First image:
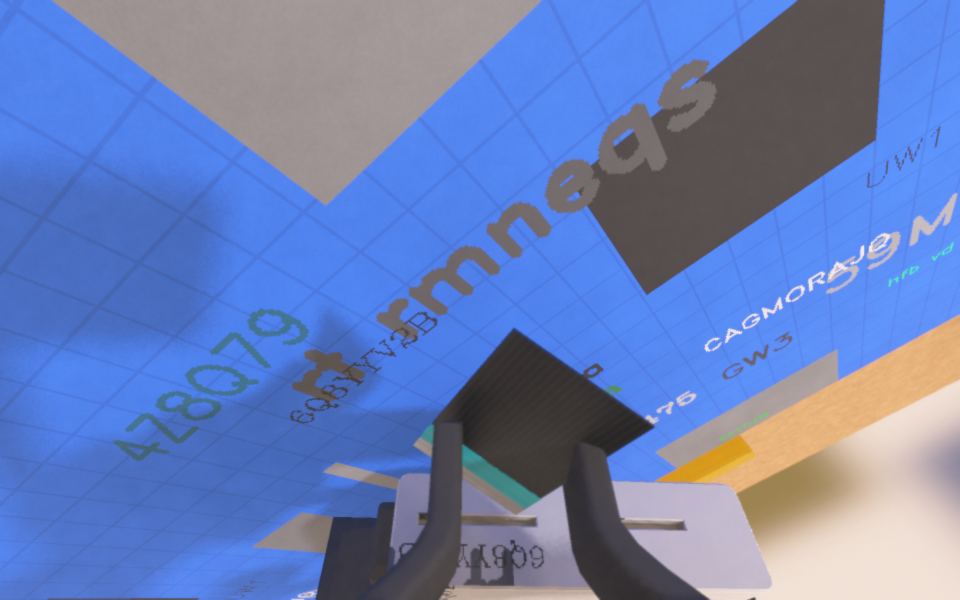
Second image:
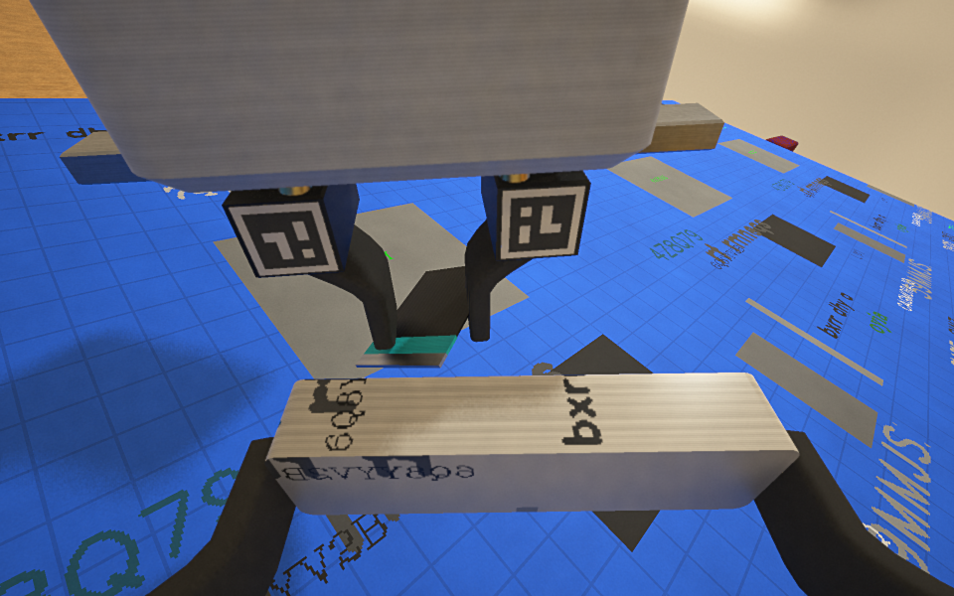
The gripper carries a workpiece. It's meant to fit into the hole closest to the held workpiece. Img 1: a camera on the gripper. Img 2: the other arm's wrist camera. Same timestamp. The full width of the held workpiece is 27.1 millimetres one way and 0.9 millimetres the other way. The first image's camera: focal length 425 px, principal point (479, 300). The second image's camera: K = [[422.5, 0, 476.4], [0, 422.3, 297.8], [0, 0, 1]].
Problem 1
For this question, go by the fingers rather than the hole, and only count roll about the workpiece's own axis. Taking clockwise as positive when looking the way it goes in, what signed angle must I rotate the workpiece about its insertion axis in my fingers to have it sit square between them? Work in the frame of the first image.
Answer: -23°
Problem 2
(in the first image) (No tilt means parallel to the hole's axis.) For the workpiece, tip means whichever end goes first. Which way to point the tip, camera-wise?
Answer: Away from the camera.
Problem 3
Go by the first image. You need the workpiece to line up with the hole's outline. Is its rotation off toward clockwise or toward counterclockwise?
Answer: It's off toward clockwise.
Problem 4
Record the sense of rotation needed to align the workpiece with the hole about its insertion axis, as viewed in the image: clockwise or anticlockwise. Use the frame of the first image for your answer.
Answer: anticlockwise
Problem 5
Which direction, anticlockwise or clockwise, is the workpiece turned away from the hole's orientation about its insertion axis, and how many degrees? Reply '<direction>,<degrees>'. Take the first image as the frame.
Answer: clockwise,23
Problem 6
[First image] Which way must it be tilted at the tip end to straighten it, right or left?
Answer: right
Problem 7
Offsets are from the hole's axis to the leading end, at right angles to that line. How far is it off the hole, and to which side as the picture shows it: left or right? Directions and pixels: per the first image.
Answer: 5 mm to the left
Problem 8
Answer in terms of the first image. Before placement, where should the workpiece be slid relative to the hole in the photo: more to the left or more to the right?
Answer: It should be slid more to the right.
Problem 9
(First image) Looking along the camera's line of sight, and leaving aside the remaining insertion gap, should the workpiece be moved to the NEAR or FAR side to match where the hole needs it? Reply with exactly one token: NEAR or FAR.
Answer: NEAR
